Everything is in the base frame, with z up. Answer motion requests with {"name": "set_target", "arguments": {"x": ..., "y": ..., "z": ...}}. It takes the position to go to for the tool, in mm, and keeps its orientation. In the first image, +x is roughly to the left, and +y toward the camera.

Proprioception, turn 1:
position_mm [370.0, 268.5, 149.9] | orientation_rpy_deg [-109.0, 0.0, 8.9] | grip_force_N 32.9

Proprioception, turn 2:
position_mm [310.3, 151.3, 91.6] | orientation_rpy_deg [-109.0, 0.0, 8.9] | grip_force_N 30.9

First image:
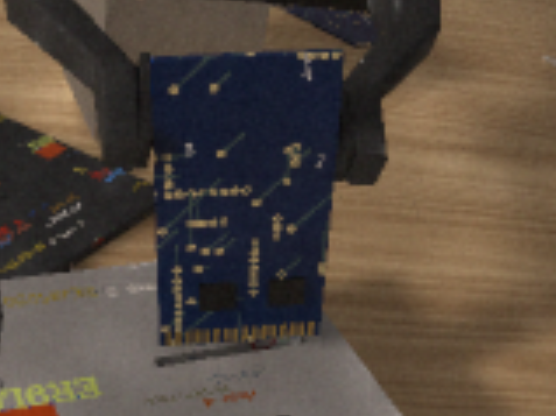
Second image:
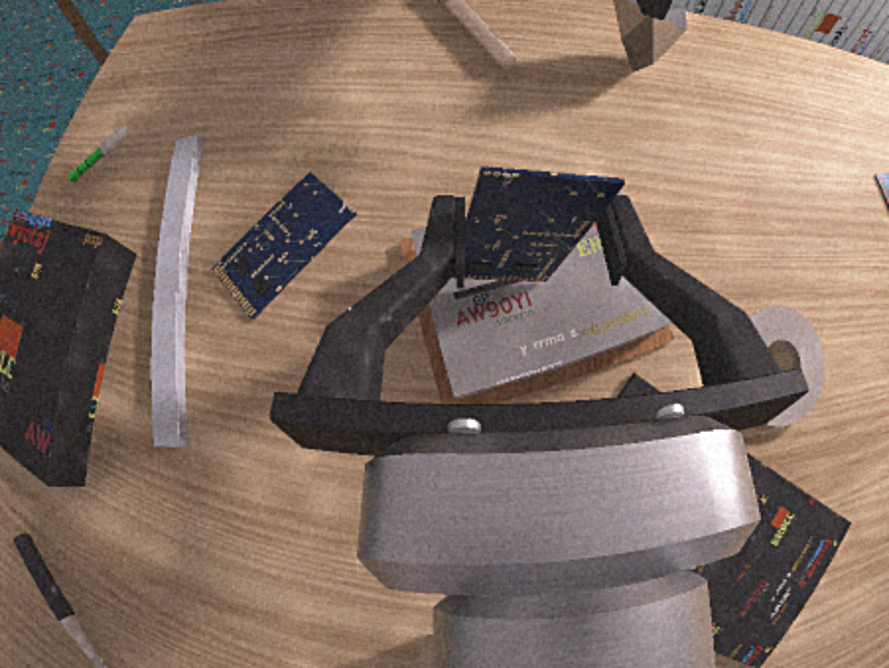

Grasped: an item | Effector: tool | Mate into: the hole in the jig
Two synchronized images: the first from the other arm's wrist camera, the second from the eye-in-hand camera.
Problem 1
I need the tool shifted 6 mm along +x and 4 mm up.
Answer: {"name": "set_target", "arguments": {"x": 316.3, "y": 151.3, "z": 95.6}}

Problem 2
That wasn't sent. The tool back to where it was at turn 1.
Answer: {"name": "set_target", "arguments": {"x": 370.0, "y": 268.5, "z": 149.9}}
